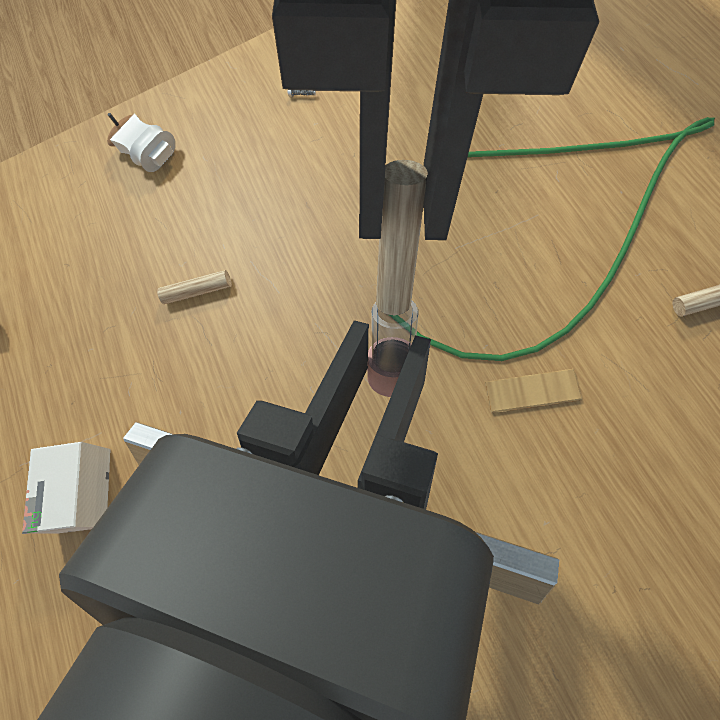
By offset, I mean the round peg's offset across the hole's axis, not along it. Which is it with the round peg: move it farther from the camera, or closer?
Move it farther from the camera, 2.4 mm.

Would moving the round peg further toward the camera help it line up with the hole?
No

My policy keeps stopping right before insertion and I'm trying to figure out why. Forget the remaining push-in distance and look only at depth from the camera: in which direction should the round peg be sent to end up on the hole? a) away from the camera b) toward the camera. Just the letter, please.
a

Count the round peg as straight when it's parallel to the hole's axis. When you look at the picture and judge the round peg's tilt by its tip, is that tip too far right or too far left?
The tip is too far left.

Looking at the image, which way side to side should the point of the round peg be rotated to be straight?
Right
